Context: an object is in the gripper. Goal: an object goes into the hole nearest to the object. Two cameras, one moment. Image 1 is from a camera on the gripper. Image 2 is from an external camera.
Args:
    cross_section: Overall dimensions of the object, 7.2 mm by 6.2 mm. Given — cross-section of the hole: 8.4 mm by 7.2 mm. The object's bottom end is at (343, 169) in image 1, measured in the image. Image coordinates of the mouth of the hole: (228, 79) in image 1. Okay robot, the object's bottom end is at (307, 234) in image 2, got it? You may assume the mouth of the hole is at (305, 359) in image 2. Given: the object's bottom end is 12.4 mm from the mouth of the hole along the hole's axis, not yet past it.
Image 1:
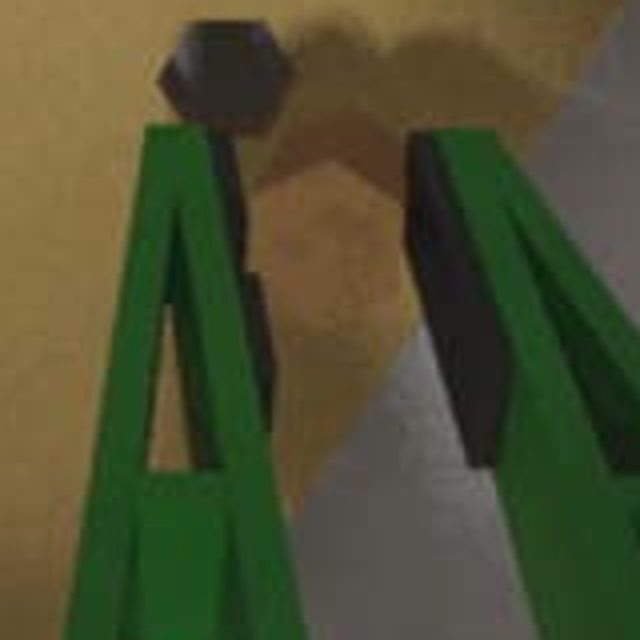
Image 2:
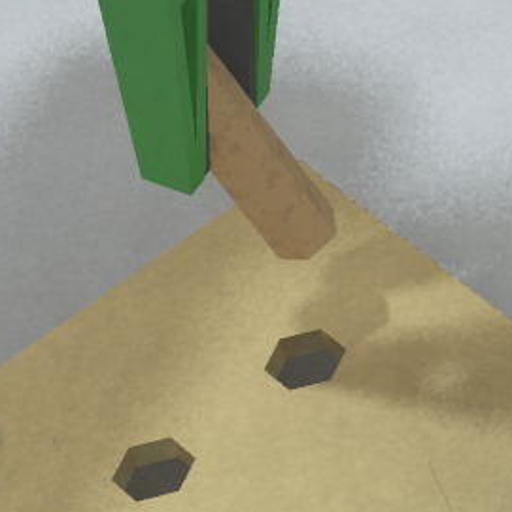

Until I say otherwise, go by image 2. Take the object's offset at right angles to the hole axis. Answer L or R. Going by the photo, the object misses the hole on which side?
R

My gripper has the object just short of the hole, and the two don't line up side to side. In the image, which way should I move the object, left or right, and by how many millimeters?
Left, 3.9 mm

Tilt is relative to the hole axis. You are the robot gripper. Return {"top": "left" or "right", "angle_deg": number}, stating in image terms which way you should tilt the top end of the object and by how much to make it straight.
{"top": "right", "angle_deg": 16}

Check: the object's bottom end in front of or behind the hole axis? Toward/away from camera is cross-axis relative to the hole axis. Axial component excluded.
Behind

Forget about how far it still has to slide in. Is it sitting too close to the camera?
No
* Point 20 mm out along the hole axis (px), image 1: (240, 214)
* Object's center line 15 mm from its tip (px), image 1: (334, 204)
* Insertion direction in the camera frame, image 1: [0.07, -0.34, 0.94]
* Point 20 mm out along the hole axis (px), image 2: (260, 220)
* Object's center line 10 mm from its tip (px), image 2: (256, 169)
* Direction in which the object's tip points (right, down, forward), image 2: [0.37, 0.62, 0.70]
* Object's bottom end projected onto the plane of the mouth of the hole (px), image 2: (333, 319)
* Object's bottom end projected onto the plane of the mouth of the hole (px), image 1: (327, 90)
